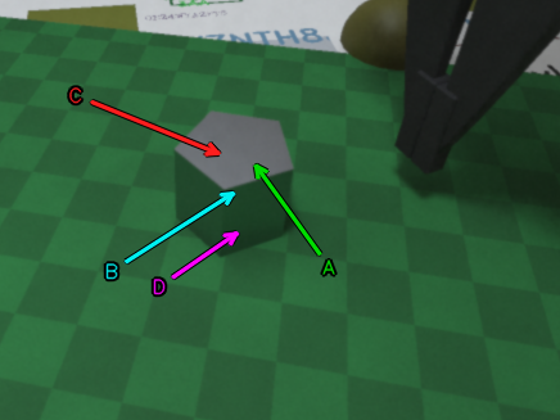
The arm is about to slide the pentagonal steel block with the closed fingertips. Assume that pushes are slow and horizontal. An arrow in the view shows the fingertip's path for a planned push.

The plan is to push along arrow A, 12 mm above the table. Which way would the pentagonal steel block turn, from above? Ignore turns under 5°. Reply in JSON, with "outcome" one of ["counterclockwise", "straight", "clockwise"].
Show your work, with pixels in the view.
The push goes from [319, 253] to [256, 166].
In the view, it goes mostly up.
The center of mass is at [233, 182].
The push's line passes right of the center of mass.
Pushing up, right of the center of mass, turns it counterclockwise.
Answer: {"outcome": "counterclockwise"}
